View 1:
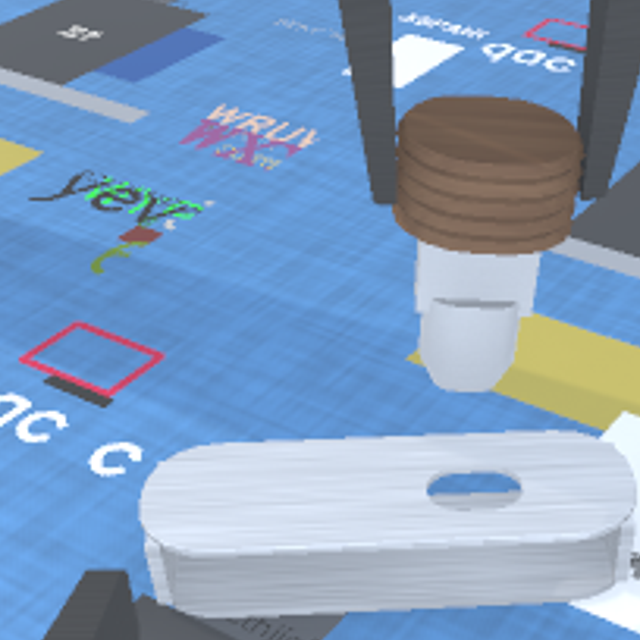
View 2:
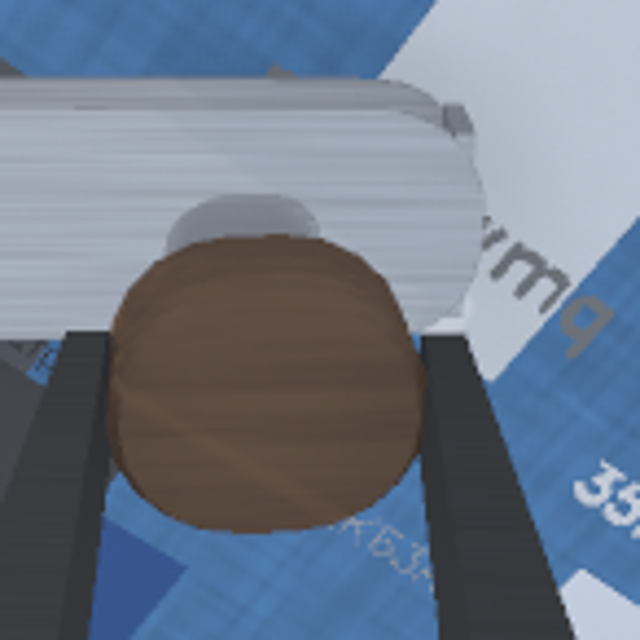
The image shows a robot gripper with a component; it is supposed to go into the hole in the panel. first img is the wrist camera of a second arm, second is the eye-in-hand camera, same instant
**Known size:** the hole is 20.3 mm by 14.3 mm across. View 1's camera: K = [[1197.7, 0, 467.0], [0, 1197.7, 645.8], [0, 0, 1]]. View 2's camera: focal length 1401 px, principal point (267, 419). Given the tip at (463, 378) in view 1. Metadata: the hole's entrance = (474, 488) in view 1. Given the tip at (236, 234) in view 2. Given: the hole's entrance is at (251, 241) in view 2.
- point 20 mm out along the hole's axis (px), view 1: (475, 408)
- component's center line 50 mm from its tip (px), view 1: (491, 132)
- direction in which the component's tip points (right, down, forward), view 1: [-0.10, 0.67, 0.74]
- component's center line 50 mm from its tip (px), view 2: (270, 421)
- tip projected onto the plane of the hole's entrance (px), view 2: (239, 183)
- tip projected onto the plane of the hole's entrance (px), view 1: (463, 462)

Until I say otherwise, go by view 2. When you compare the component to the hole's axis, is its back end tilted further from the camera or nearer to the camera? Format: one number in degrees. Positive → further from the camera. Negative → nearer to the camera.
1.3

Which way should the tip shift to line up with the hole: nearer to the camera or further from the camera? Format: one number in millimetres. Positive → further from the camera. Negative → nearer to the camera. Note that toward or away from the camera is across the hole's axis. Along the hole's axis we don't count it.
8.7

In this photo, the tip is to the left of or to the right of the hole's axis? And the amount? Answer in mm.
left, 2.1 mm

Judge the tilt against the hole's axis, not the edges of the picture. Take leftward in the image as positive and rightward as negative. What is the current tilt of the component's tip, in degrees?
5.1°

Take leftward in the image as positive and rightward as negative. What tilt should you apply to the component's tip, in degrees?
-5.1°

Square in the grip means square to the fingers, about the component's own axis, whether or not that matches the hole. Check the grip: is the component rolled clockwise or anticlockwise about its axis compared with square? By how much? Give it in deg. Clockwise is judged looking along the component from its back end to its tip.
clockwise, 0.1 degrees

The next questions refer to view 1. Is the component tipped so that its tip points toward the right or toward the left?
Its tip points toward the left.

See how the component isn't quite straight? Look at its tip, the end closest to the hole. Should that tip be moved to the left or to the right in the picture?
Right

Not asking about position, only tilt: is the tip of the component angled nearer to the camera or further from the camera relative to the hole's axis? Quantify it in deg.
further, 1.1 degrees
